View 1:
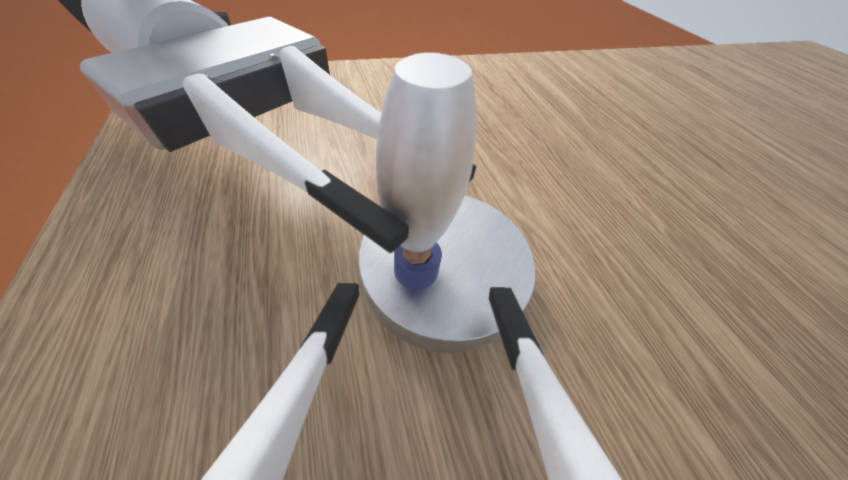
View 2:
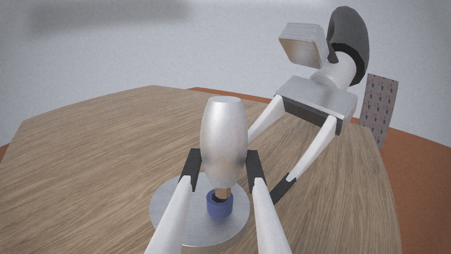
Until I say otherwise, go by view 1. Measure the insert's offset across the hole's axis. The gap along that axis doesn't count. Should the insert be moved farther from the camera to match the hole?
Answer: Yes

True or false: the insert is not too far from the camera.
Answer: True

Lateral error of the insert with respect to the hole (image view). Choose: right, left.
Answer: Left

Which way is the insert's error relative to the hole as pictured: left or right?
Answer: Left
